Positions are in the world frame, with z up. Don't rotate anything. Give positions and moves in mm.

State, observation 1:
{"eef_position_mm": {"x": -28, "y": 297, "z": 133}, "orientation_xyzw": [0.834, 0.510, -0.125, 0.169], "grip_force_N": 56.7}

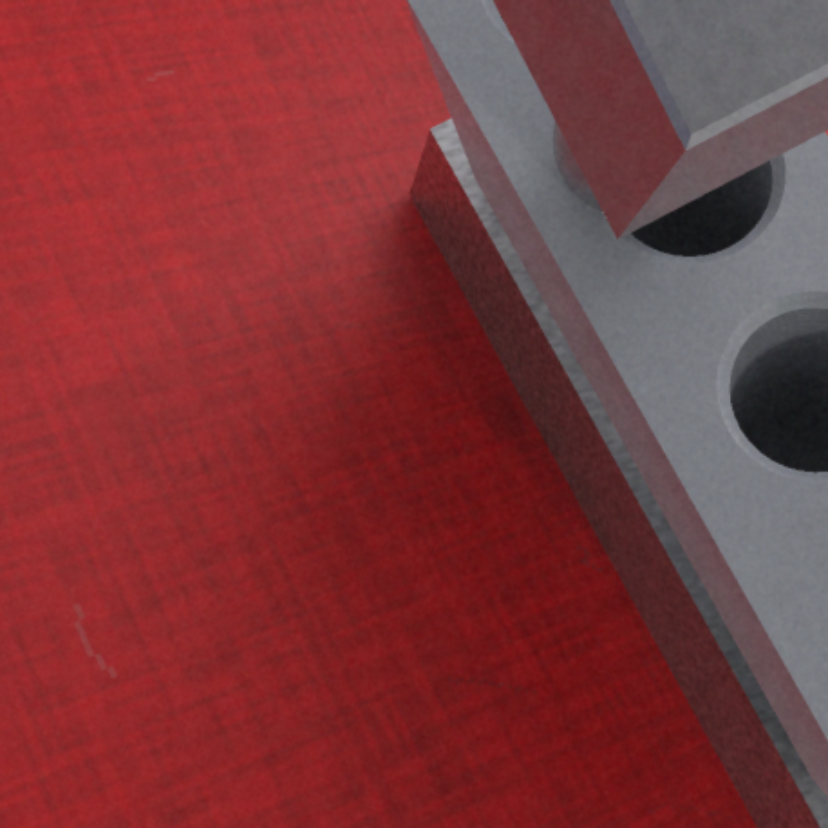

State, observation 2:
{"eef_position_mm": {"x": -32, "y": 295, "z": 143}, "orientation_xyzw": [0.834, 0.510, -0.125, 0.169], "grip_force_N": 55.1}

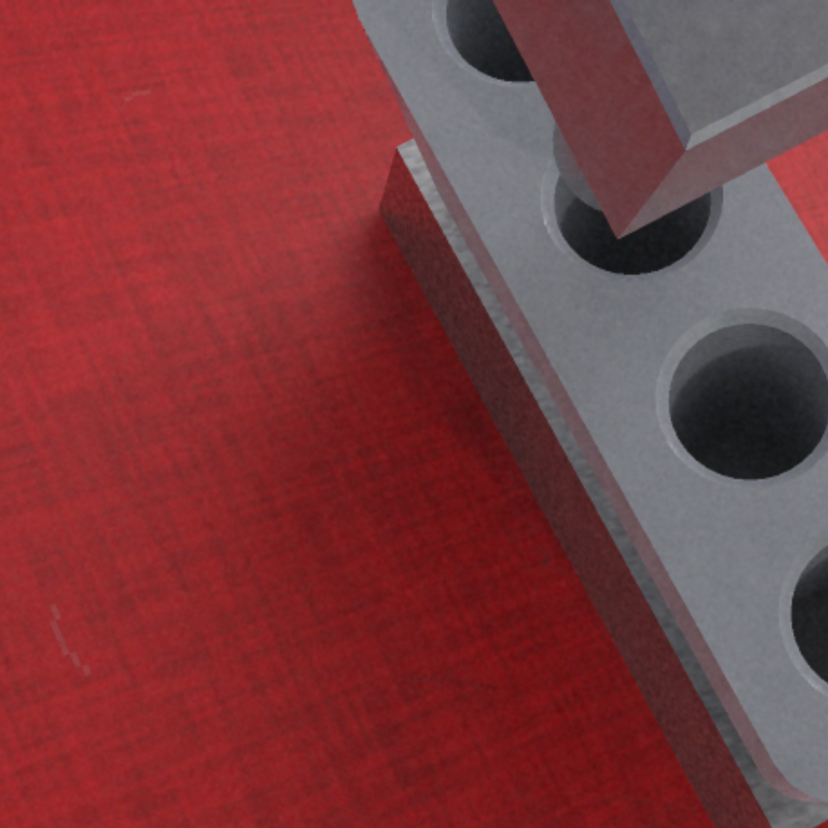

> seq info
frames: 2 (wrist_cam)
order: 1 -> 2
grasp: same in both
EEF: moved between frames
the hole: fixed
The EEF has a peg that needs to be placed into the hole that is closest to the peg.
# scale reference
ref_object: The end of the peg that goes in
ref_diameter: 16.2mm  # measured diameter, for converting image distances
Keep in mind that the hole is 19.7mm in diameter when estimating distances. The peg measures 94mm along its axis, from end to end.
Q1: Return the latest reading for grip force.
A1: 55.1 N
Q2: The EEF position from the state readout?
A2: {"x": -32, "y": 295, "z": 143}
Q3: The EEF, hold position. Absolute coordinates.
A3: {"x": -32, "y": 295, "z": 143}
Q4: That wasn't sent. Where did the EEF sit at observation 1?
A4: {"x": -28, "y": 297, "z": 133}
